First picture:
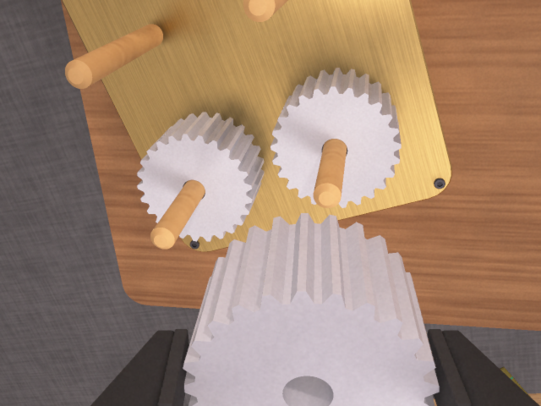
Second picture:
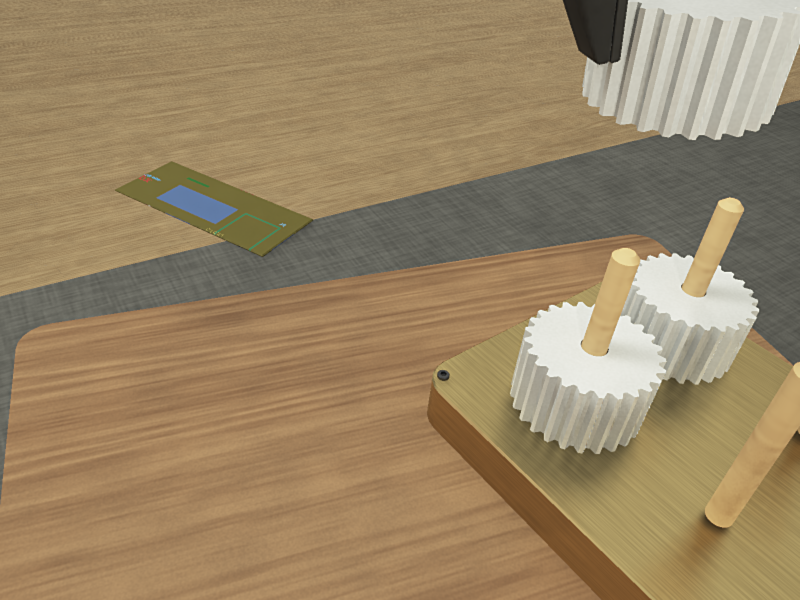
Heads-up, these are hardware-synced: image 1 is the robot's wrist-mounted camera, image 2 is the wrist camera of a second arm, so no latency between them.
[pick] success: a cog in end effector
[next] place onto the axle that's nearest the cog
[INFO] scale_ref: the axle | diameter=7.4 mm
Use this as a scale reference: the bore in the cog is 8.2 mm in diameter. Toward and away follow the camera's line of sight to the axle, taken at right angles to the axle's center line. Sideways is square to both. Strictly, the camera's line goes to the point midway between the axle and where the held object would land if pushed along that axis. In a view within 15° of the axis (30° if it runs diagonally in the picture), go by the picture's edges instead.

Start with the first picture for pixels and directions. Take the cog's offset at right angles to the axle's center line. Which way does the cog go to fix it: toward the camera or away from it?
Toward the camera, 2.8 mm.
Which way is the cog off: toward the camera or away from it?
Away from the camera, 2.8 mm.
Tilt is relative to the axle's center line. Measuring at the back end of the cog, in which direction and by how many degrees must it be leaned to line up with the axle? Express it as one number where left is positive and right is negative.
+5.2°
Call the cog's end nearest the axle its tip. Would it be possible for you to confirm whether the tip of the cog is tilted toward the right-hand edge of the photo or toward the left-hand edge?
It is tilted toward the left-hand edge.
